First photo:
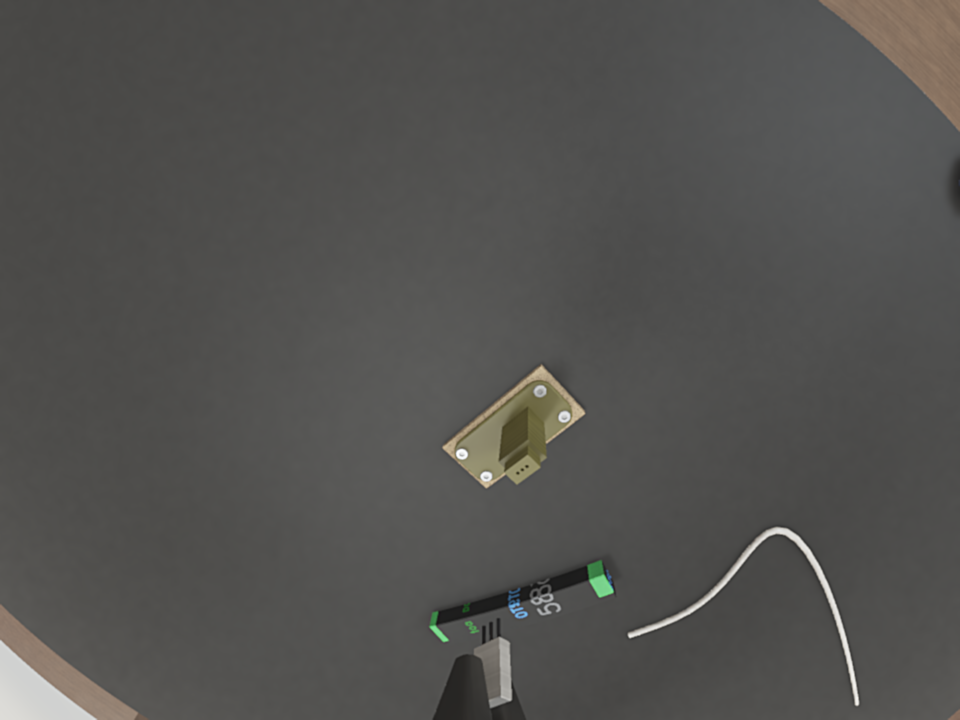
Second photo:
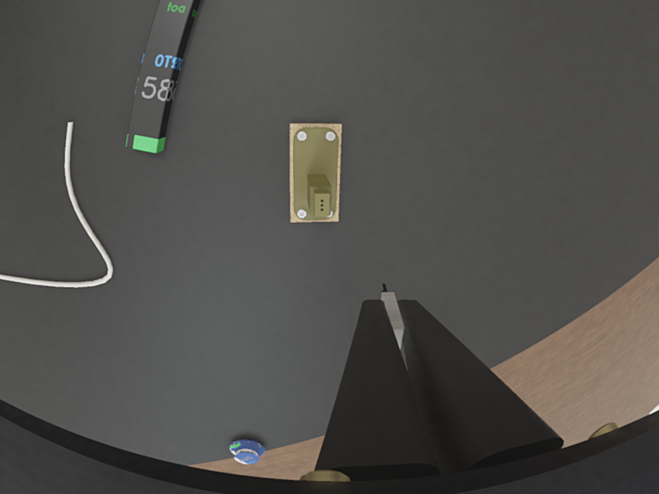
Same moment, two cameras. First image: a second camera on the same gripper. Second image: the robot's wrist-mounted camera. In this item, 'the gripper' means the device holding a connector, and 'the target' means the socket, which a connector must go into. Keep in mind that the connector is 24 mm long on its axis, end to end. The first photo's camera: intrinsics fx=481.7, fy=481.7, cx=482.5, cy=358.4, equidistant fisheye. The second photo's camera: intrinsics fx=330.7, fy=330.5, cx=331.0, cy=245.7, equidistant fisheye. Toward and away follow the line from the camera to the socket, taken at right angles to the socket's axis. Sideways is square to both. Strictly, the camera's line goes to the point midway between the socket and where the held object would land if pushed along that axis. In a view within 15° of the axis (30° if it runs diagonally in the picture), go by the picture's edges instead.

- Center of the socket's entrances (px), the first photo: [522, 470]
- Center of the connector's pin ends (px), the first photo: [491, 622]
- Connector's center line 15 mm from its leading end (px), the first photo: [491, 671]
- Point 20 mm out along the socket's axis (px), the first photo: [521, 498]
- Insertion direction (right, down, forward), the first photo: [0.08, -0.33, 0.94]
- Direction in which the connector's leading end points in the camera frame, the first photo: [0.00, -0.42, 0.91]
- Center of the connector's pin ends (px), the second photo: [383, 291]
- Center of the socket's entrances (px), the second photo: [322, 205]
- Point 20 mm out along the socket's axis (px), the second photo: [326, 217]
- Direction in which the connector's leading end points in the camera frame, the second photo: [0.00, -0.41, 0.91]
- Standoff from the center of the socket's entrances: 88.0 mm
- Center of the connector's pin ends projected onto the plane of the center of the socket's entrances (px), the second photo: [341, 205]
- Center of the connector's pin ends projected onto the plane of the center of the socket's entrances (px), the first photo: [506, 453]
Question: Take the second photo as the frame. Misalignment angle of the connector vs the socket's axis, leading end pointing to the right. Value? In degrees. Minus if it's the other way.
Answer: 6
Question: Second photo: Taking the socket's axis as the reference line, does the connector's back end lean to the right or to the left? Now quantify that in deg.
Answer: 6° left
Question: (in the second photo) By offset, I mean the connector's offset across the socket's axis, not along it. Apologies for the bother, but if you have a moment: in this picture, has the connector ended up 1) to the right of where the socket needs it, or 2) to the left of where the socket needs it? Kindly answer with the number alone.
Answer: 1
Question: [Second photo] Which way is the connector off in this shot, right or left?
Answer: It's off to the right.
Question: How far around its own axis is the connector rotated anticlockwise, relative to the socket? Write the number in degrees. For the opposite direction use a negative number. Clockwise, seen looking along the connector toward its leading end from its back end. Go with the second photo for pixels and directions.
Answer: 0
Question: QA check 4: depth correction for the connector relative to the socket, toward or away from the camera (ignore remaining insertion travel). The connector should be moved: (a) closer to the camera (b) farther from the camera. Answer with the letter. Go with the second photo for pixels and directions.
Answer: a
